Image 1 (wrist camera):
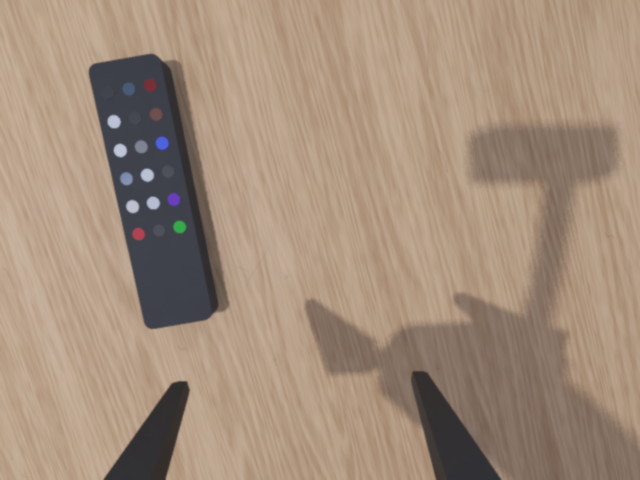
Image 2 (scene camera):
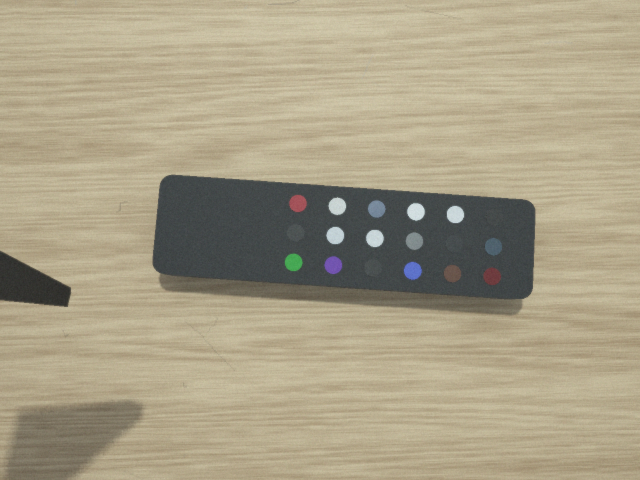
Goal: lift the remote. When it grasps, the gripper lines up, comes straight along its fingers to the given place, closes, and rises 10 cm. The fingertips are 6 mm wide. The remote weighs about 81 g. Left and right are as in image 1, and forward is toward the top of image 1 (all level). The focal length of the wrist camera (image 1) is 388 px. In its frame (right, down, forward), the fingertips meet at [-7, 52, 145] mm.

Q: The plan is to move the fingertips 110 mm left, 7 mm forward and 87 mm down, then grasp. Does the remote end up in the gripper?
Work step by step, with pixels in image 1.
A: Open fingertips: [49, 305] and [190, 300]
Their height above the table: 14 mm
Way in: a finger hits the remote at [190, 306].
Answer: No
